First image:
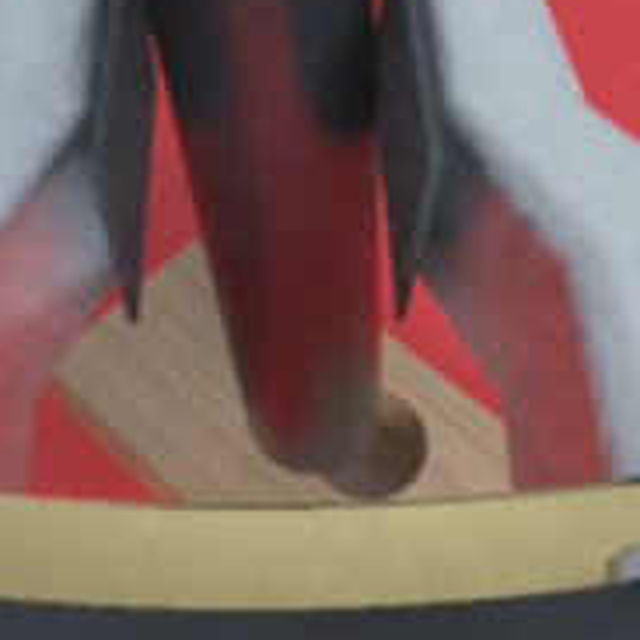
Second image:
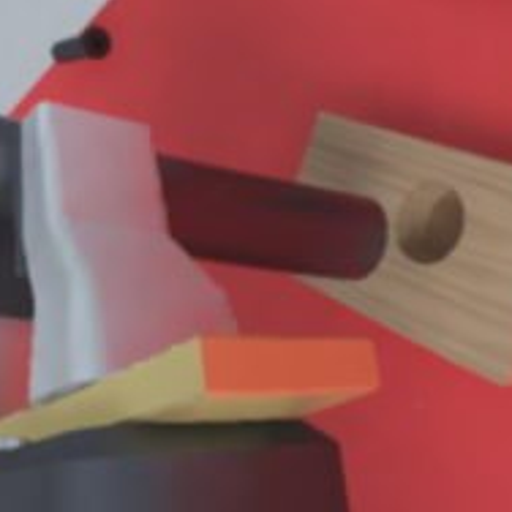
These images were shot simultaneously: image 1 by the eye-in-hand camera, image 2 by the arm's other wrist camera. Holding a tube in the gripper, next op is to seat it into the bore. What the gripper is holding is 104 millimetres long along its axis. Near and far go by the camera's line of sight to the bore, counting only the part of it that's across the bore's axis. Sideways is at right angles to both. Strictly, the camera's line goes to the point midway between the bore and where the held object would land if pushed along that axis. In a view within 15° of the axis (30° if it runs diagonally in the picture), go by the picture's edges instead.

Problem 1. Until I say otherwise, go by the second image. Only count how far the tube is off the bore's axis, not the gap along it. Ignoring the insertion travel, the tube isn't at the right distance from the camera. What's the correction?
Bring it closer to the camera.
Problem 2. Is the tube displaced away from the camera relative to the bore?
Yes
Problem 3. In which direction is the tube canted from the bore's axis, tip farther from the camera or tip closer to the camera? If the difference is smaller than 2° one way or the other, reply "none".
Closer
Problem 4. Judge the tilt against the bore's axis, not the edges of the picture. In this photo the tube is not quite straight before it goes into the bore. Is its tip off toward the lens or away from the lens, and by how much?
Toward the lens, 10.8°
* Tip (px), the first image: x=314, y=414
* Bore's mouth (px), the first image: x=367, y=442
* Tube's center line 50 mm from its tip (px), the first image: x=284, y=177
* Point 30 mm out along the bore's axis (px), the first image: x=405, y=359
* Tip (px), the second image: x=359, y=238
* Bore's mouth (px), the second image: x=429, y=222
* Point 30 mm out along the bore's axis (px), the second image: x=344, y=205
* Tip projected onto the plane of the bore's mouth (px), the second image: x=396, y=244
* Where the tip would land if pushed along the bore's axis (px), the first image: x=303, y=448
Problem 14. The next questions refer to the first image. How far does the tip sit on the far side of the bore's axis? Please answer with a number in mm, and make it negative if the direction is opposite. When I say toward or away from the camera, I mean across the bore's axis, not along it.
-4
